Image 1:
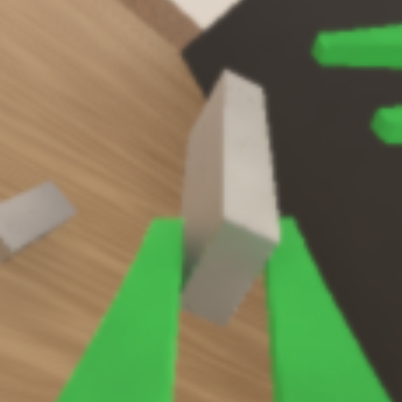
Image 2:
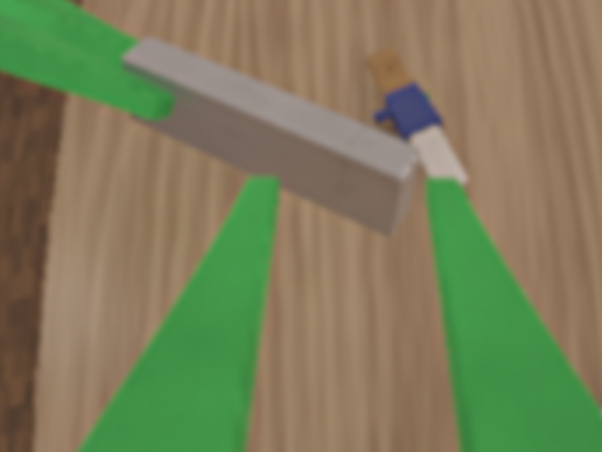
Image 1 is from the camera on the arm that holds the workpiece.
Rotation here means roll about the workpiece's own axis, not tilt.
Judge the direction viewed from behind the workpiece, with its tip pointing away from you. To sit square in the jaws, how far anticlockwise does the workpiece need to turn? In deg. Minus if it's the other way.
+27.3
